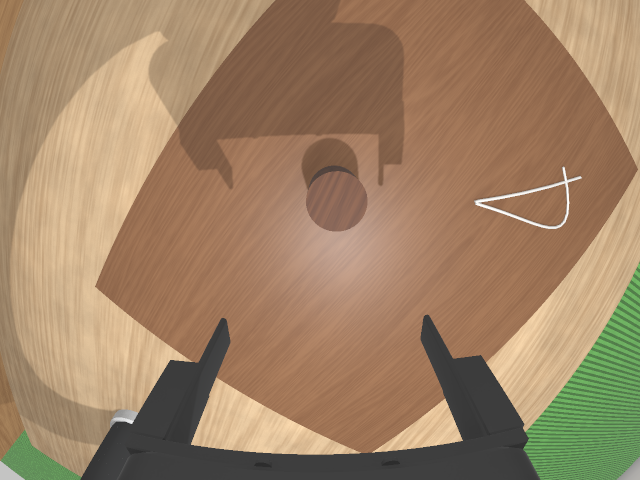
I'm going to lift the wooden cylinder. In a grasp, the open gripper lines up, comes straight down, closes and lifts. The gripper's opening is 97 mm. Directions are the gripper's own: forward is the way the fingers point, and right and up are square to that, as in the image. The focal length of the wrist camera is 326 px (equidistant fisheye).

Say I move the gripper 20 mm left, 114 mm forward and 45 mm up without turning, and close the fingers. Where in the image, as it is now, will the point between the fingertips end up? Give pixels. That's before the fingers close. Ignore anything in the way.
(296, 199)

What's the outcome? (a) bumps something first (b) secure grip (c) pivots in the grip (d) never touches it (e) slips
a
